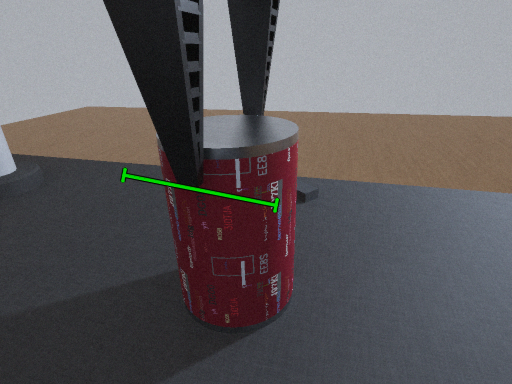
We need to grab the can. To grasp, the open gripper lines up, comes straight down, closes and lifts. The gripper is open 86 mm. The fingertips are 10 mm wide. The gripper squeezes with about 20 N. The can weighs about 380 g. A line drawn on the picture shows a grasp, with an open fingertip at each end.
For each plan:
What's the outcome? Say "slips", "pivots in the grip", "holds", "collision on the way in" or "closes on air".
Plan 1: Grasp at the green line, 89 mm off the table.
slips
